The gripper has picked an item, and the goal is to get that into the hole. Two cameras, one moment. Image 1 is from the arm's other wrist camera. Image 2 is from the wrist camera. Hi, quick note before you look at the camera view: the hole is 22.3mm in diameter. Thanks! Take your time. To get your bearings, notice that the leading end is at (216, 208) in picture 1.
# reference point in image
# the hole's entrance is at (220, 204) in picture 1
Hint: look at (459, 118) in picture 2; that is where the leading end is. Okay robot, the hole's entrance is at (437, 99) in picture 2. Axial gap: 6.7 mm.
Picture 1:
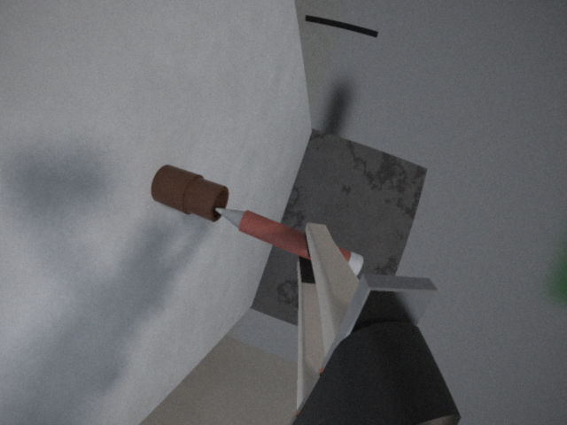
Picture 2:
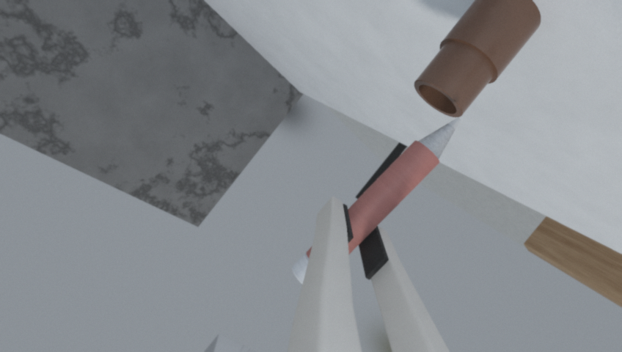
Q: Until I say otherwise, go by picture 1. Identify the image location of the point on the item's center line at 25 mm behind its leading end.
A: (249, 223)

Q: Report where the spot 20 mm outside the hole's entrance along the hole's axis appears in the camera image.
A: (243, 212)

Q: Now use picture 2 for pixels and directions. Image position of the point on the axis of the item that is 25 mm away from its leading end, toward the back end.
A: (419, 158)

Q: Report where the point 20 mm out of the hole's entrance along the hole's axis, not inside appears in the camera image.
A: (411, 131)

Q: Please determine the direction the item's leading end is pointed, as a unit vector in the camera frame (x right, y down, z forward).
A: [0.69, -0.72, -0.06]

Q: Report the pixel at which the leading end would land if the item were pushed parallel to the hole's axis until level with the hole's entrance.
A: (468, 106)

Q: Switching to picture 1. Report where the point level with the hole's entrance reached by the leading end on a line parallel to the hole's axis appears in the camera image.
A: (207, 205)

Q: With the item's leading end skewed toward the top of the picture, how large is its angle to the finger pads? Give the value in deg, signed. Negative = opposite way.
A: 9

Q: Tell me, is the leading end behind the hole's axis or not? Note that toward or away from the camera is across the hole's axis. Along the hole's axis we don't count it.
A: No

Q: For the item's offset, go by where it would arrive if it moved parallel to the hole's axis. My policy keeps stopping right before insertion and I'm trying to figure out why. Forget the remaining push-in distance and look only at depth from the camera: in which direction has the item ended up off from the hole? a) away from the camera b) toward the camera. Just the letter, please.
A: b

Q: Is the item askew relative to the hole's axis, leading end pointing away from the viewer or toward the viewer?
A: Toward

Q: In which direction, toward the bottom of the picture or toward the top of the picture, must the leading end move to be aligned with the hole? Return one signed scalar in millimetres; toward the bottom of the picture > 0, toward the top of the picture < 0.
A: -4.1

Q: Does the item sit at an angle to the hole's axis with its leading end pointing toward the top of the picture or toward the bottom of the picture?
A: Up
